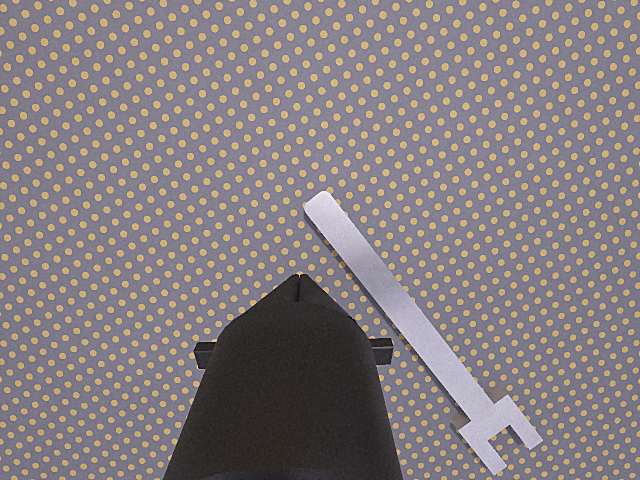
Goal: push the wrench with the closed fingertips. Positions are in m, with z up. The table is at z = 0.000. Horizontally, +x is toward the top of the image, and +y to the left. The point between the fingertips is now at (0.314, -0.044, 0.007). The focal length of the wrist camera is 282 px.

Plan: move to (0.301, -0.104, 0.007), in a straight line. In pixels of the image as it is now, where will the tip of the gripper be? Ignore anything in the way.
(391, 299)

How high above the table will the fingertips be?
0.007 m

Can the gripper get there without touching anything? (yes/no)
no

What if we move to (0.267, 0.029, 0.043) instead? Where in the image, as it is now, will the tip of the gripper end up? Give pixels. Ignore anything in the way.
(159, 384)

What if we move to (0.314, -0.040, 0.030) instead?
(290, 290)

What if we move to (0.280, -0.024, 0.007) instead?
(269, 331)

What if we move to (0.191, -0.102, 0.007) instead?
(385, 453)
